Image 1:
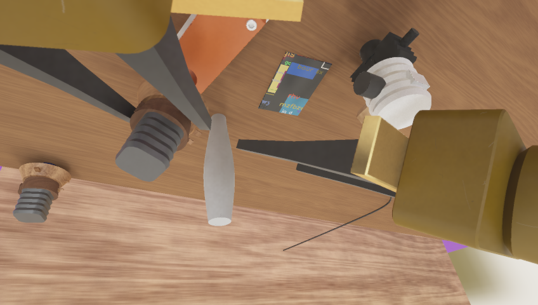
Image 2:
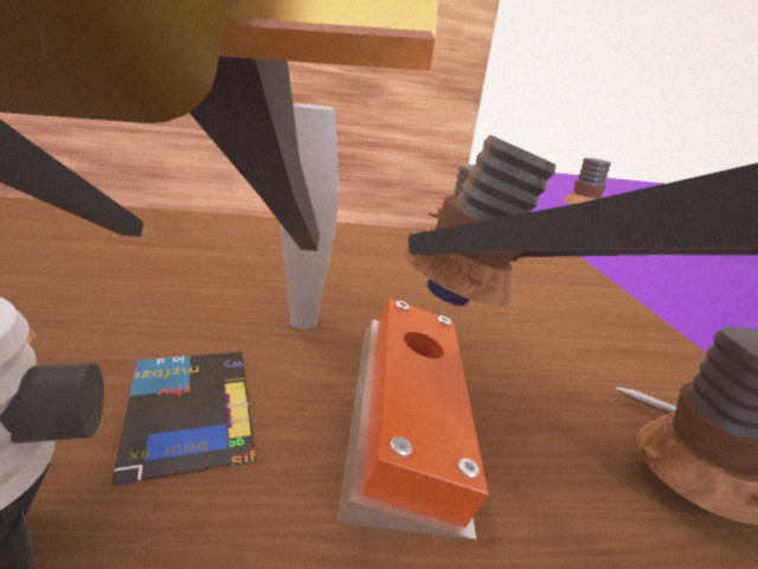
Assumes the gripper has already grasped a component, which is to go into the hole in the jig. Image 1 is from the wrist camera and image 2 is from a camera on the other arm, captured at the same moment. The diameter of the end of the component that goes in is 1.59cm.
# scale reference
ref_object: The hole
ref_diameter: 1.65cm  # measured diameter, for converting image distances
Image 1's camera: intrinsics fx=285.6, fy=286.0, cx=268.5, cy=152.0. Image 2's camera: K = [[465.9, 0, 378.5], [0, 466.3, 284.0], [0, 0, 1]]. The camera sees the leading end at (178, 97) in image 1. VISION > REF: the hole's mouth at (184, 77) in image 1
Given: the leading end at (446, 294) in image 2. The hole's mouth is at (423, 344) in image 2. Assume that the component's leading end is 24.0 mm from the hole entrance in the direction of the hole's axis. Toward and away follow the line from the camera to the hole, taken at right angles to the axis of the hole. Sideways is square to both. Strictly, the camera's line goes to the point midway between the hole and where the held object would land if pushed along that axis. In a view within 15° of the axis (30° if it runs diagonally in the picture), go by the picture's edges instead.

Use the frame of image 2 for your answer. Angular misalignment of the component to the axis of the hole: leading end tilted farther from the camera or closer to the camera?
Closer

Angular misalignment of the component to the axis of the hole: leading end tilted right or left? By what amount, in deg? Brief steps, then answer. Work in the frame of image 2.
Leading end at (446, 294)
50 mm back along its center line: (516, 158)
If it were straight, that would be at (513, 157)
The difference has a component of 3.7 px right
At about 3.28 px/mm, that's 3.7 / 3.28 = 1.1 mm
Its tail end leans asin(1.1 / 50) = 1° that way, so its leading end points left
=> 1° left

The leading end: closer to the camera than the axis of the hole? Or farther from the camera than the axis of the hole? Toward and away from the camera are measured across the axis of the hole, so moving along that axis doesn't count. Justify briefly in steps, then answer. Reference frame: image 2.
Image 2: leading end at (446, 294), hole at (423, 344)
Image 1: leading end at (178, 97), hole at (184, 77)
Let g be the gap along the axis, d the offset away from image 2's camera, and s the offset to the right in image 2
s ≈ -0.6 mm
In image 2 it looks 19.4 mm out along the axis: 0.88 g + 0.47 d = 19.4
In image 1 it looks 2.0 mm across the axis (right is positive): -0.42 d - 0.91 s = 2.0
Solving: g = 23.9 mm, d = -3.5 mm
=> Closer
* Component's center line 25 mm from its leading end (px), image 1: (162, 125)
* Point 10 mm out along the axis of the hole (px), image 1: (180, 86)
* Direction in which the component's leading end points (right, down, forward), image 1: [0.12, -0.72, 0.69]
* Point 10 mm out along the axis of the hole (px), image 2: (434, 323)
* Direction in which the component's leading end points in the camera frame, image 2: [-0.38, 0.85, 0.37]
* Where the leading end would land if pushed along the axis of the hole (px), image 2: (420, 348)
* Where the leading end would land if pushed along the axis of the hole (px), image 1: (189, 76)
